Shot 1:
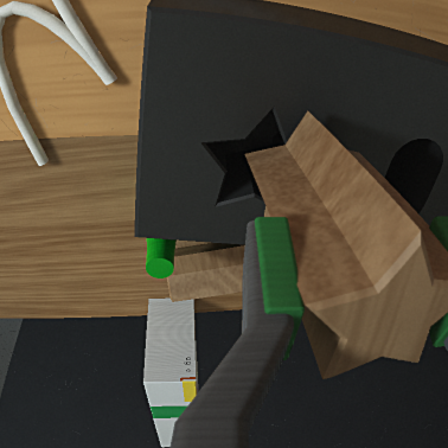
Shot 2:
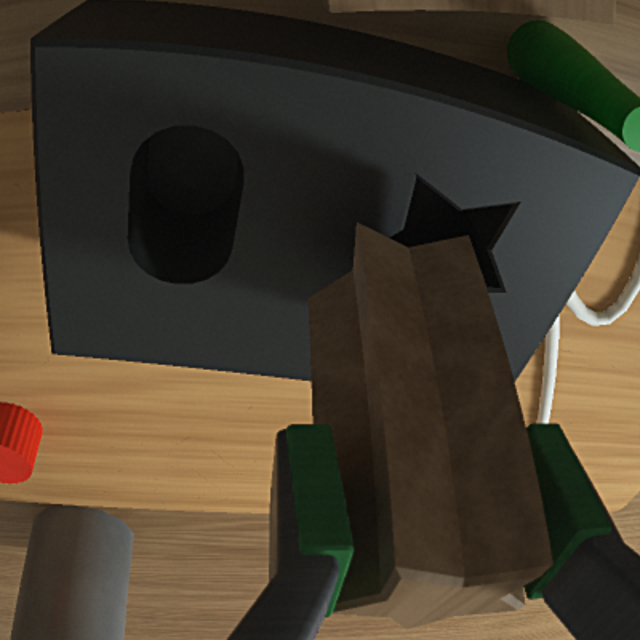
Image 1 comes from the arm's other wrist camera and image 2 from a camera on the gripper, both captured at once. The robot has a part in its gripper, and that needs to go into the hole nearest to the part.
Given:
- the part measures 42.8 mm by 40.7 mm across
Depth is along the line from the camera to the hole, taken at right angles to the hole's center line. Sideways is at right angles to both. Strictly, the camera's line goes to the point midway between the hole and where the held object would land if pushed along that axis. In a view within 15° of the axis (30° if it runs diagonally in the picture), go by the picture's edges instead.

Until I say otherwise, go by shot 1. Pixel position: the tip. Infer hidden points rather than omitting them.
[301, 169]
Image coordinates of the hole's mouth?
[260, 167]
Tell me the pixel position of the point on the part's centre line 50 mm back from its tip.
[351, 247]
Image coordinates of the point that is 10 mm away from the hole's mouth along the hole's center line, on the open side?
[264, 181]
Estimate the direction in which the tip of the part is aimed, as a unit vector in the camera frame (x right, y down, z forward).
[-0.08, -0.51, 0.85]
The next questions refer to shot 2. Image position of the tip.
[396, 282]
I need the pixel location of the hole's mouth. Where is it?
[442, 253]
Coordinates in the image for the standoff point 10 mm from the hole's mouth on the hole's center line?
[452, 276]
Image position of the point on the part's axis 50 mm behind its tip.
[425, 461]
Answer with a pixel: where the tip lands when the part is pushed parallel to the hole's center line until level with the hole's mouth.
[389, 261]
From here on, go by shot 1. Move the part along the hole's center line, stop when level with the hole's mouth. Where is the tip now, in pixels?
[296, 157]
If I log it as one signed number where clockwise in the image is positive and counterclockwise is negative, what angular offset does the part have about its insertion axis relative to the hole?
-7°
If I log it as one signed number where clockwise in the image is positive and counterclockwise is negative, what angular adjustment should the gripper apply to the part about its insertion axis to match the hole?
7°
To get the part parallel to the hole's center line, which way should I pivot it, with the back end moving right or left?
Left
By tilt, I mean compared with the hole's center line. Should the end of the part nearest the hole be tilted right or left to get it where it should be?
right
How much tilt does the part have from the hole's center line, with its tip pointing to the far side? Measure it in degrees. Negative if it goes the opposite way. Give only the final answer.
6
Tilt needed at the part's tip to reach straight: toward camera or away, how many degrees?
Toward, 6°
